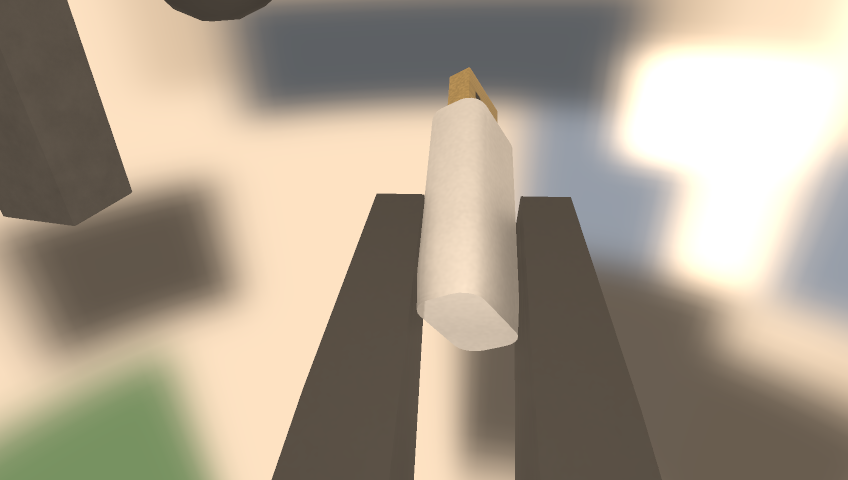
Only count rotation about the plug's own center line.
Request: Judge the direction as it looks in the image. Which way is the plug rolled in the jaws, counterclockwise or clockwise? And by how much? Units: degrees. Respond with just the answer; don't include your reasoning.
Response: Counterclockwise, 29 deg

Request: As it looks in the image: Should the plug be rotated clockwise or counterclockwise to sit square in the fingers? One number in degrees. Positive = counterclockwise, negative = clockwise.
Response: -29

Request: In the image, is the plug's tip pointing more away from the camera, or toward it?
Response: Away

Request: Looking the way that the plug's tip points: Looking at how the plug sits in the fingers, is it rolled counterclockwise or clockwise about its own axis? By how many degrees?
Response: Counterclockwise, 29 deg

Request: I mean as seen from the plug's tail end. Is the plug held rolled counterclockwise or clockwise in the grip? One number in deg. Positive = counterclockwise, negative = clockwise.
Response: 29
